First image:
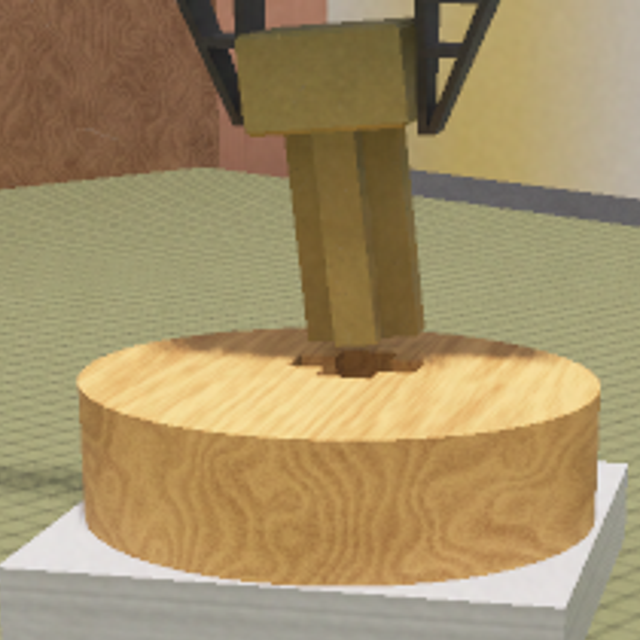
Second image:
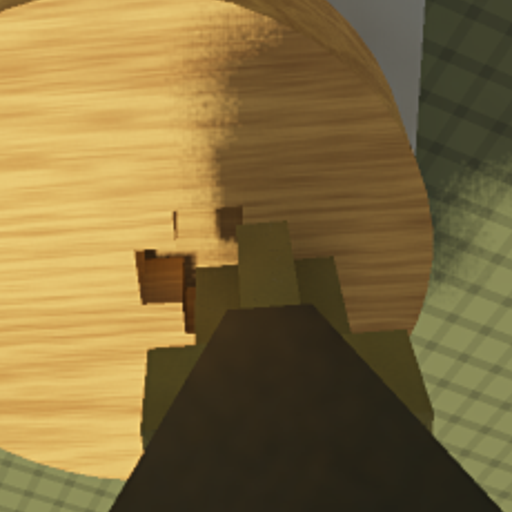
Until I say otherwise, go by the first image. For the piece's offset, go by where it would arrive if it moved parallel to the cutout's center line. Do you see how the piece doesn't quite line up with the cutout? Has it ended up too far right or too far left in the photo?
It's ended up too far right.
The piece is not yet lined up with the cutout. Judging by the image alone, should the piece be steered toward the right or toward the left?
Toward the left
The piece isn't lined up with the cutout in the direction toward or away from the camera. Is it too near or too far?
Too far
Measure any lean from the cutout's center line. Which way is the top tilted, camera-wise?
Away from the camera.
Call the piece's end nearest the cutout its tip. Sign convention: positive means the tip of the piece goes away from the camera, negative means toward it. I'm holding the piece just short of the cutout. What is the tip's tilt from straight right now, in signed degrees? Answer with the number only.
-1.6
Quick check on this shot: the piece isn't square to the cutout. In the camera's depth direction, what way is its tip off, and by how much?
Toward the camera, 1.6°
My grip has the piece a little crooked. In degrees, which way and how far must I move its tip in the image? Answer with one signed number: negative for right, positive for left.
6.0°
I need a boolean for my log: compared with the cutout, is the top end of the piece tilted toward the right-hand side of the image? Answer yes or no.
no
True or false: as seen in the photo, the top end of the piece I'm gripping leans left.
True
